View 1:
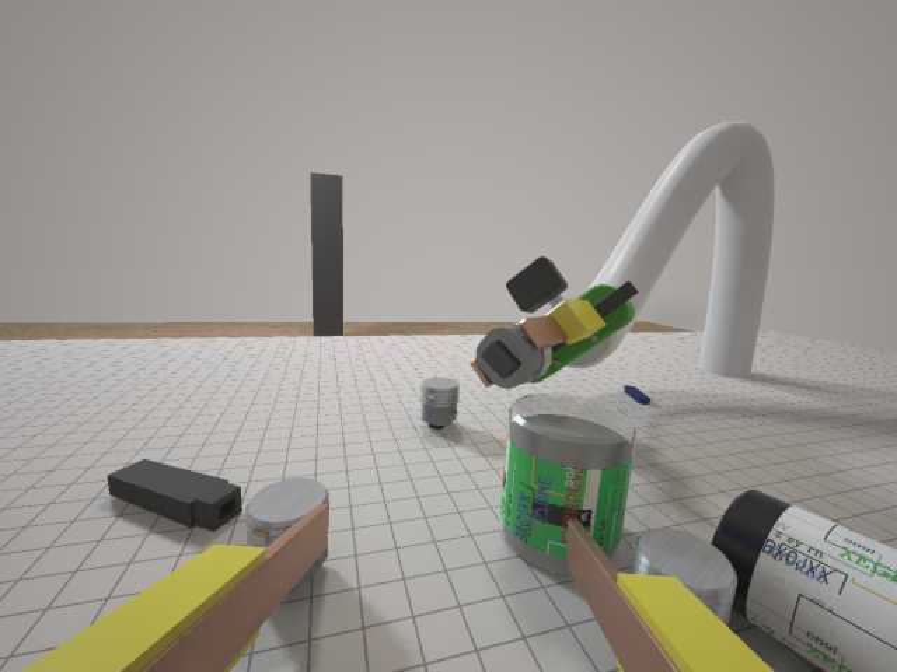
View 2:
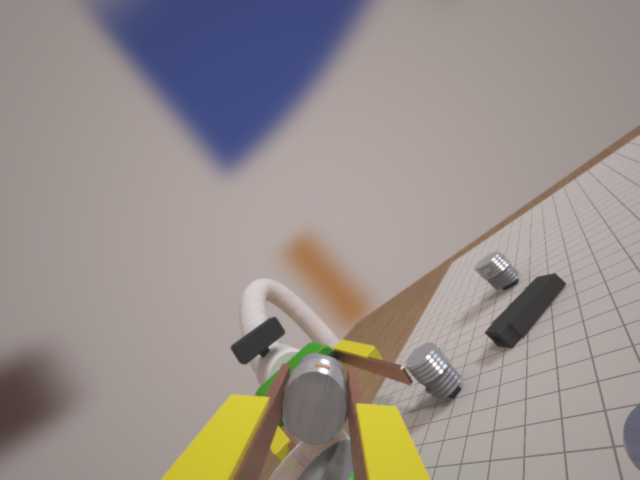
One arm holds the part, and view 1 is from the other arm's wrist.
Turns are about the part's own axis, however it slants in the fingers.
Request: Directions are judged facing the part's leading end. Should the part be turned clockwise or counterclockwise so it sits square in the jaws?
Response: clockwise
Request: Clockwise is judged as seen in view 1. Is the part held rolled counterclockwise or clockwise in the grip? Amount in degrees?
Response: counterclockwise, 10°
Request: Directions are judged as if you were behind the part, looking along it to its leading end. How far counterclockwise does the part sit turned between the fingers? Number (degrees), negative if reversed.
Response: -10
